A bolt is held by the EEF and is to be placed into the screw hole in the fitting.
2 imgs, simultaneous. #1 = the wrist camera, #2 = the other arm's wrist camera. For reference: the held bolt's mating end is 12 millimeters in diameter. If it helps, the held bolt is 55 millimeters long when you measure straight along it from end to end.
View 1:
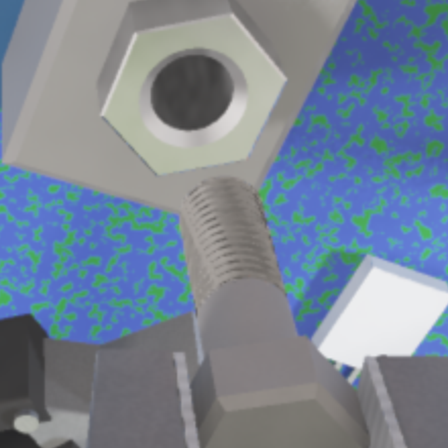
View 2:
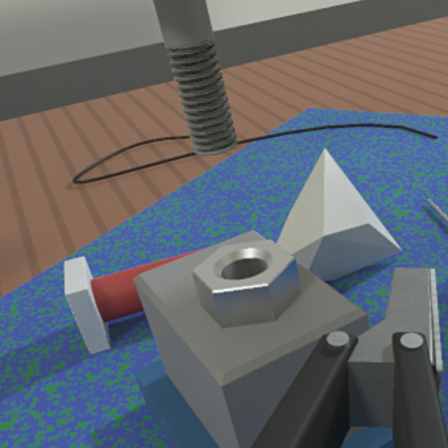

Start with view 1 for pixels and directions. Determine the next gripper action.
It's lined up and straight, so slide it straight in.
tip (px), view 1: (220, 211)
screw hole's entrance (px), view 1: (193, 98)
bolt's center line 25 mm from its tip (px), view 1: (242, 310)
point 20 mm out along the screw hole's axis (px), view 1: (207, 157)
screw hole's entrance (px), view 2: (243, 263)
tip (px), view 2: (216, 147)
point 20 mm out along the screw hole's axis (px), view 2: (228, 201)
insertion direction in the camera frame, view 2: [0.10, 0.83, 0.55]
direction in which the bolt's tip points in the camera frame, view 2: [0.11, 0.83, 0.55]
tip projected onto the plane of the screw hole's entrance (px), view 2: (243, 263)
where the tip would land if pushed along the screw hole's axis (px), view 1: (193, 100)
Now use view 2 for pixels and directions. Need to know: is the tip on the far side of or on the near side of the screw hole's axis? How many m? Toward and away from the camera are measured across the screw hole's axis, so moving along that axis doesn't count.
0.0002 m to the near side
